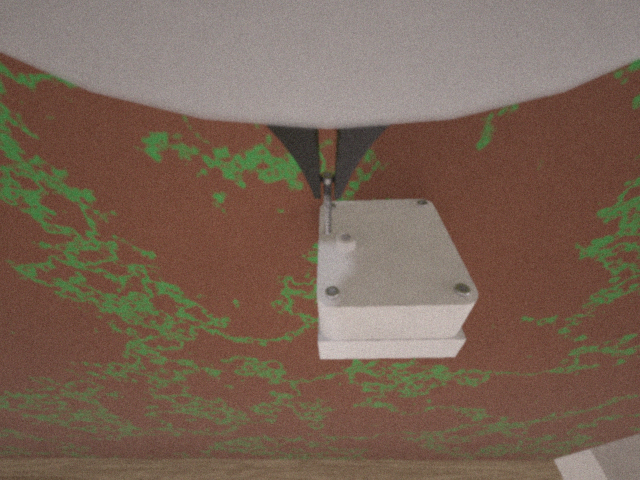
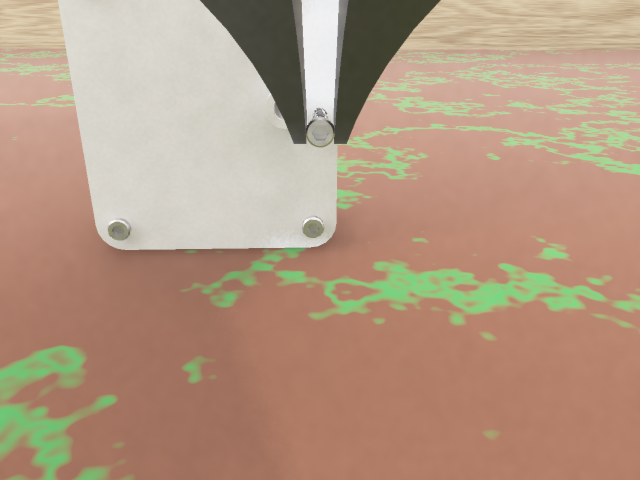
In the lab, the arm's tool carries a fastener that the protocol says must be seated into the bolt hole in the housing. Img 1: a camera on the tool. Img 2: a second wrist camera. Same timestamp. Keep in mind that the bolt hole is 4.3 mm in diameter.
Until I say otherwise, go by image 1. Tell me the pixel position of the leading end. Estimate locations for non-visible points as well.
(327, 232)
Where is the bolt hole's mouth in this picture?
(345, 236)
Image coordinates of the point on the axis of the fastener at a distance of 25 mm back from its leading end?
(327, 179)
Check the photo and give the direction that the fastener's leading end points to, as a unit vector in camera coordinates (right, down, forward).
[0.00, 0.69, 0.72]
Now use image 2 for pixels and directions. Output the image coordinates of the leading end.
(320, 114)
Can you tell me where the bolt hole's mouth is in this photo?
(284, 109)
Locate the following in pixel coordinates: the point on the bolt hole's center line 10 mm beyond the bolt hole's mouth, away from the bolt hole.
(283, 118)
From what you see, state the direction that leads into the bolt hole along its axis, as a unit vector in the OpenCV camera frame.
[-0.04, -0.38, 0.92]
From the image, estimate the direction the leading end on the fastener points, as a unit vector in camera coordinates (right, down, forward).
[0.00, -0.32, 0.95]
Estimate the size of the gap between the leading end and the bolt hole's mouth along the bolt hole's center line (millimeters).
1.7 mm
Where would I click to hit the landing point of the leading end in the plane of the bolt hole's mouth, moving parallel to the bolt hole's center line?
(319, 113)
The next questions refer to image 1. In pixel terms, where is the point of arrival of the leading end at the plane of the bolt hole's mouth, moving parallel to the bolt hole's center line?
(327, 235)
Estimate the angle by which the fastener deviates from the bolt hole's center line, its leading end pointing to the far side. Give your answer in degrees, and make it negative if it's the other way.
4
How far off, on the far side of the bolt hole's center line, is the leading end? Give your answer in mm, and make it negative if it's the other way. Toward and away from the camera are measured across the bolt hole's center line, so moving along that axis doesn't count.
0.7
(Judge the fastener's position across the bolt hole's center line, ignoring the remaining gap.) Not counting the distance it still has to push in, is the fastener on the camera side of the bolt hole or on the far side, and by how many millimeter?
On the far side, 0.7 mm.
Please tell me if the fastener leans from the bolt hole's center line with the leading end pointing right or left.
Left
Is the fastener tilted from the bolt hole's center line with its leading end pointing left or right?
Left
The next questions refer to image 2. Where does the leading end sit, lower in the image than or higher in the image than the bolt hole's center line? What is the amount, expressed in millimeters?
Lower, 0.8 mm
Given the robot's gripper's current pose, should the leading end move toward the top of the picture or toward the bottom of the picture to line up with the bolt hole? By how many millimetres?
Up, 0.8 mm
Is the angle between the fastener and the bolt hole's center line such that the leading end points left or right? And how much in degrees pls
Right, 2 deg
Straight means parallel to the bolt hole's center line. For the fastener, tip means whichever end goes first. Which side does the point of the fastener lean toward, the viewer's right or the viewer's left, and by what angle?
The viewer's right, 2°
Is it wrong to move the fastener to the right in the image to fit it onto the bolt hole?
Yes
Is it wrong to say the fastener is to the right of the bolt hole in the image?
No
